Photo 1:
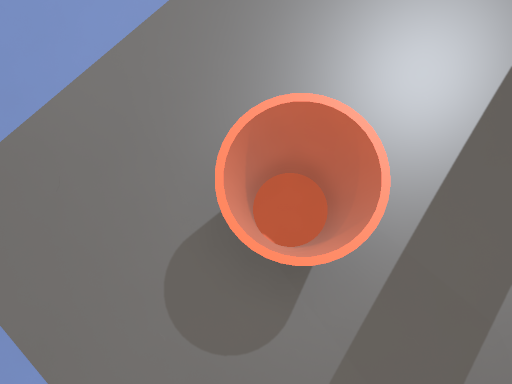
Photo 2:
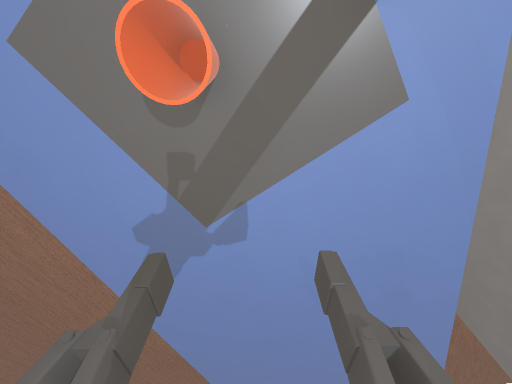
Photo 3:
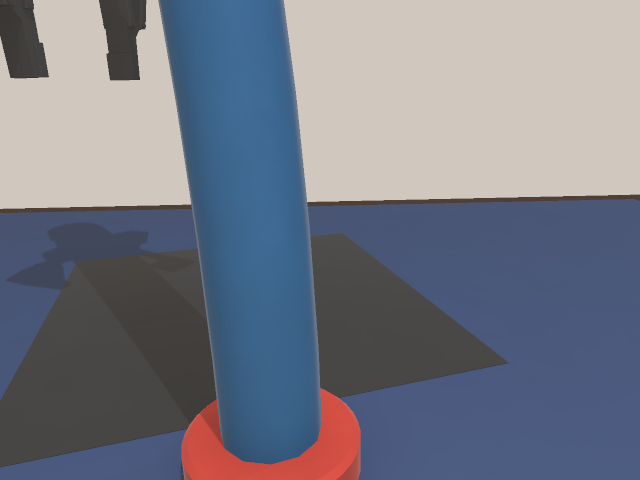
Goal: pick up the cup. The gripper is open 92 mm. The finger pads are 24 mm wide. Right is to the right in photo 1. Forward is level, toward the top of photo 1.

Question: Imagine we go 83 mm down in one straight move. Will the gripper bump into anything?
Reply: No
